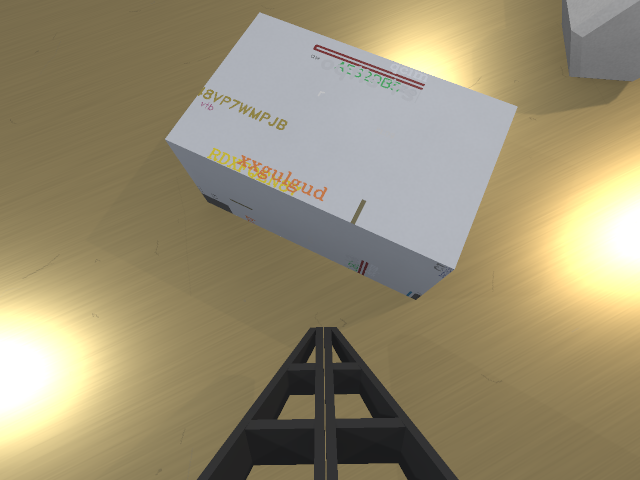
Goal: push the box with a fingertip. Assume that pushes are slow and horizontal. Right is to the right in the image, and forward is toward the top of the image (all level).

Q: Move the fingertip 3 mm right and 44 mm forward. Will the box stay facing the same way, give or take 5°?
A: Yes

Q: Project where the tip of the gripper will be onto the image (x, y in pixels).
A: (334, 175)

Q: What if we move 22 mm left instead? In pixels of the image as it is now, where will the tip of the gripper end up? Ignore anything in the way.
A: (232, 334)

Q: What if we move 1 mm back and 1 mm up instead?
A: (323, 340)

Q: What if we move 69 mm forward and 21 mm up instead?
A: (322, 43)
